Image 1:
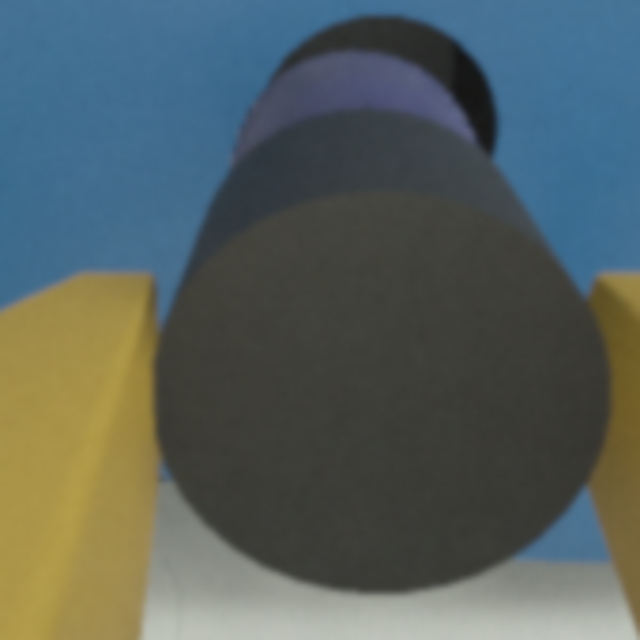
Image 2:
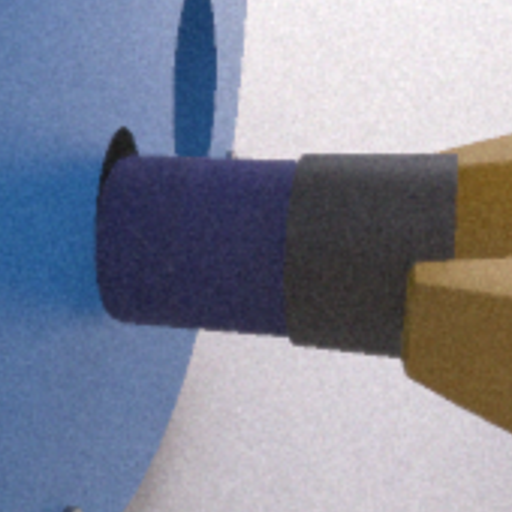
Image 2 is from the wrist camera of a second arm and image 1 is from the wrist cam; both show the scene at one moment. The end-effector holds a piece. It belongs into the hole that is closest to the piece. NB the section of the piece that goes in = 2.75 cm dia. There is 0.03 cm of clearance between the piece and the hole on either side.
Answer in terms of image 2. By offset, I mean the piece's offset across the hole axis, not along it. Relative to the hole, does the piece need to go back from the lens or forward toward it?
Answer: Back from the lens, 1 mm.
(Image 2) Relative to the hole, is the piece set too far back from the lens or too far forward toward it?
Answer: Too far forward toward the lens, 1 mm.
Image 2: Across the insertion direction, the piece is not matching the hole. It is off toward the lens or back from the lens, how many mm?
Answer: Toward the lens, 1 mm.
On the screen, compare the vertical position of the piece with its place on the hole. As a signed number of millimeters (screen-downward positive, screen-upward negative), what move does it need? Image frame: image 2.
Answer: -4 mm
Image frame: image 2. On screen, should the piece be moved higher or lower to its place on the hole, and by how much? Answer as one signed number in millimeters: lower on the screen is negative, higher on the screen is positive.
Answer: +4 mm
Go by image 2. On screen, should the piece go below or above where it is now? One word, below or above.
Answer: above
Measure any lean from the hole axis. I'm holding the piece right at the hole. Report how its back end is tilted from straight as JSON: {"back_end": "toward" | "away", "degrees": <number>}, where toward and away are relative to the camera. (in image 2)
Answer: {"back_end": "toward", "degrees": 3.5}
